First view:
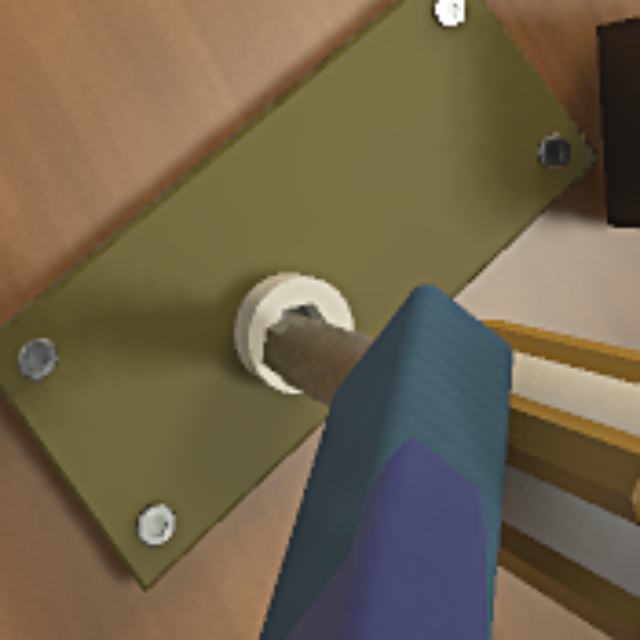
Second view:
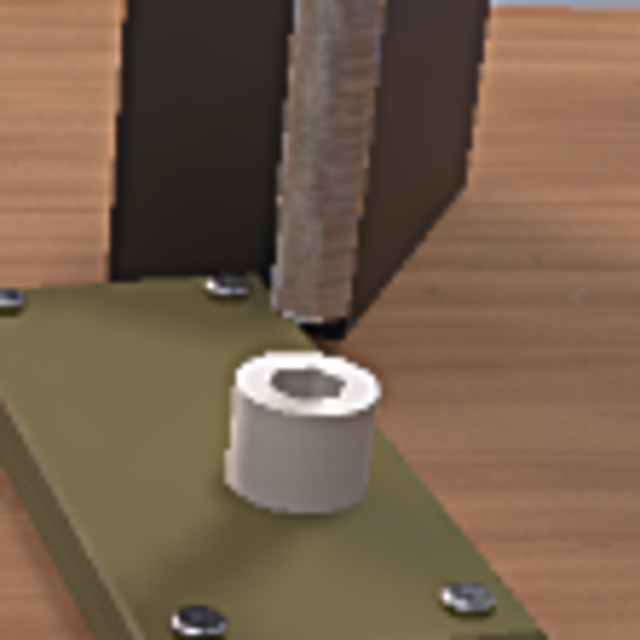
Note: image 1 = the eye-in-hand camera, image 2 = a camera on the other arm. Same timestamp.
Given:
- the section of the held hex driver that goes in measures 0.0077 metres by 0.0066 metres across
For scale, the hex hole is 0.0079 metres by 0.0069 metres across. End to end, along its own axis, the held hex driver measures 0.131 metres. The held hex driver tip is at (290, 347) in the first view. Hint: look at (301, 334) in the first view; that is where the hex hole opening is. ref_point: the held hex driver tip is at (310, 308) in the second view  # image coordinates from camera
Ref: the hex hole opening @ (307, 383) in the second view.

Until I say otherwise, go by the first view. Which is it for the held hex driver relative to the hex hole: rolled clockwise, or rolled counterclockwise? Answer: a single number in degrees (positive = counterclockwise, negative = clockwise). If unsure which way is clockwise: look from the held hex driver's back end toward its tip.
15.6

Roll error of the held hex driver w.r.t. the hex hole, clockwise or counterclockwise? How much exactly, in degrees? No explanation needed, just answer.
15.6° counterclockwise

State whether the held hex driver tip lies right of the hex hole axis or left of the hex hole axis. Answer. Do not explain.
left

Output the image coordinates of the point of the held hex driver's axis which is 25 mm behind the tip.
(336, 366)

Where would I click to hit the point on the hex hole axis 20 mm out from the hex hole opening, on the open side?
(337, 349)

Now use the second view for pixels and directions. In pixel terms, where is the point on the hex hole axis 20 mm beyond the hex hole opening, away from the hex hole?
(328, 181)

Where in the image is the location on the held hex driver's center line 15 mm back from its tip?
(325, 151)

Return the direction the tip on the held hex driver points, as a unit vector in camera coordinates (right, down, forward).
[-0.06, 0.85, 0.52]

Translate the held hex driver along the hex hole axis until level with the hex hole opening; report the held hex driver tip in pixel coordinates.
(300, 398)

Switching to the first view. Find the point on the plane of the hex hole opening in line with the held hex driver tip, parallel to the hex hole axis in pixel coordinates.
(275, 340)

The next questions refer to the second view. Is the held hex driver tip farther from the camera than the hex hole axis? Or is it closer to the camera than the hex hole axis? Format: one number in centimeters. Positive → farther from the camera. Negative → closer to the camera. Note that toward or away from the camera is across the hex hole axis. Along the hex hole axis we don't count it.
-0.33

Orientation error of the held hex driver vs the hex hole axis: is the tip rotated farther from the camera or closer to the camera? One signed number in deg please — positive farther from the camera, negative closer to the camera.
0.0
